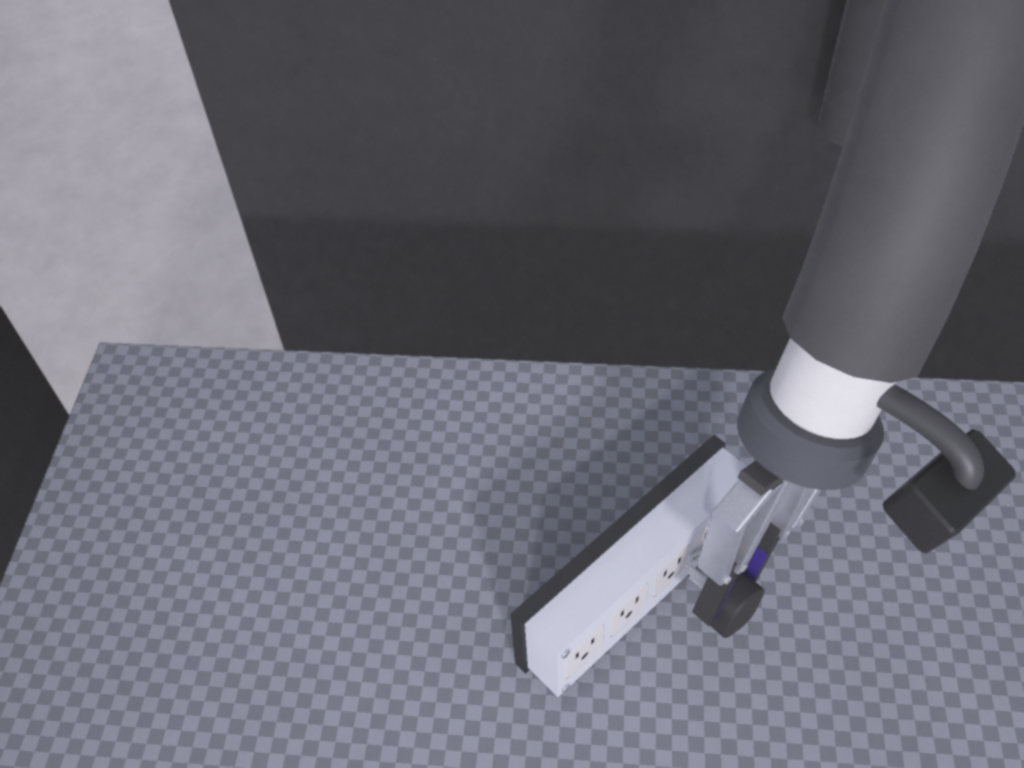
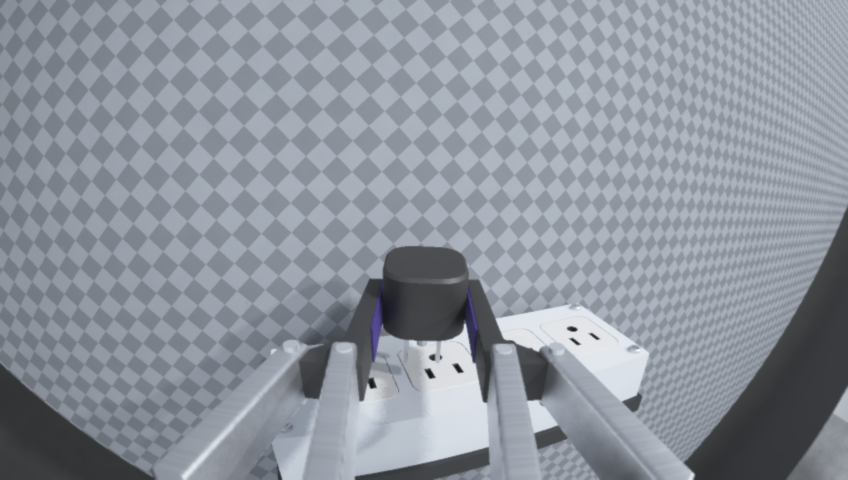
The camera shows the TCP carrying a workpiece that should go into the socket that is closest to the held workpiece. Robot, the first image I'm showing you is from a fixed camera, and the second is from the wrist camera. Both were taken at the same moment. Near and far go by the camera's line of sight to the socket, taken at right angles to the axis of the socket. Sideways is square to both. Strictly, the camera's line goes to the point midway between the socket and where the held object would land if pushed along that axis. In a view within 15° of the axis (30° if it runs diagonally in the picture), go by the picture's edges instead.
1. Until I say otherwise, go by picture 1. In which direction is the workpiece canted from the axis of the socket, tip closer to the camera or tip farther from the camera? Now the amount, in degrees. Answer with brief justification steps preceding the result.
If it were straight, the workpiece would be seen about 76° from end-on
It's seen about 74° from end-on
Its back end leans 76 - 74 = 2° closer to the camera, so its tip points farther from the camera
Final answer: 2° farther

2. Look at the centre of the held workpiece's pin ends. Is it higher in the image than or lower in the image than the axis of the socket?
Higher

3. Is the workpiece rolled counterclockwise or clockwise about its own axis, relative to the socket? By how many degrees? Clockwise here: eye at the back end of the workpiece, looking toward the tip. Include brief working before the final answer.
Across its tip, its midline runs from (686, 575) to (700, 564)
Matched to the socket, that would run from (685, 577) to (701, 562)
So it's rolled about 18° clockwise
Final answer: 18° clockwise
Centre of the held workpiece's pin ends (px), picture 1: (693, 569)
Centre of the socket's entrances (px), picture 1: (671, 570)
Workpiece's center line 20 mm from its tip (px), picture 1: (718, 591)
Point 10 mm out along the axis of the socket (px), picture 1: (684, 581)
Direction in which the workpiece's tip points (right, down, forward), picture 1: [-0.66, -0.56, 0.50]
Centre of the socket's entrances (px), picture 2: (440, 364)
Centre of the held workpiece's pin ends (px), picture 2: (421, 352)
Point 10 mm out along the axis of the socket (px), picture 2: (440, 345)
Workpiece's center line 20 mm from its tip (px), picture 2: (423, 309)
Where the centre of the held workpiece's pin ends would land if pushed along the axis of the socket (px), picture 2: (421, 370)
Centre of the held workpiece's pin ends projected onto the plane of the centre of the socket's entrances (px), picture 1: (681, 559)
